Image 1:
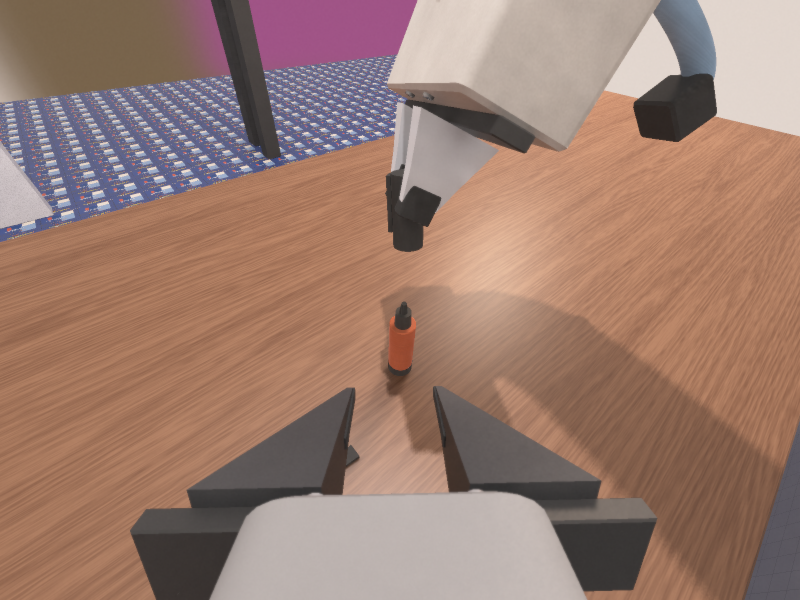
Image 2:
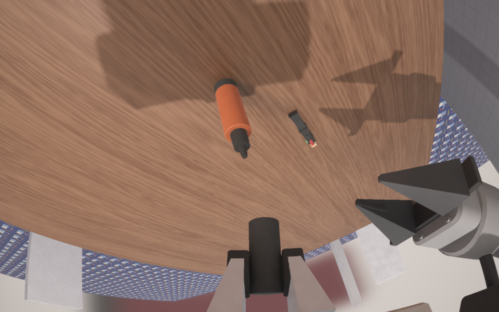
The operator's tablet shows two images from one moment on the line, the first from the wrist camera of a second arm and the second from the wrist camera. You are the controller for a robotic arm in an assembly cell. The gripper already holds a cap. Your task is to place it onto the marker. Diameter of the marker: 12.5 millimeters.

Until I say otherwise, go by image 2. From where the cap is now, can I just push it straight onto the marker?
Not yet. Tilt the cap's rear end 13° right, pivoting on its leading end. Then slide it straight on.
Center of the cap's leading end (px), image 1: (408,245)
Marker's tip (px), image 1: (404,303)
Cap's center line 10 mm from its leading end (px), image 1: (408,229)
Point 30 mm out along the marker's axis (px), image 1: (406,269)
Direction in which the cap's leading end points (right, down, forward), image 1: [0.03, 0.84, 0.55]
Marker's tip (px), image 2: (244,156)
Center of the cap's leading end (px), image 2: (263,222)
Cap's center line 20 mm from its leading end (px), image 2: (265,256)
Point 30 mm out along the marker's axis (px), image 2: (256,195)
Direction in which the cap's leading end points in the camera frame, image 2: [-0.02, -0.81, 0.58]
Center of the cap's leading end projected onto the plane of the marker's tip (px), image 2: (244,156)
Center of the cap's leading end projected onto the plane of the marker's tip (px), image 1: (404,303)
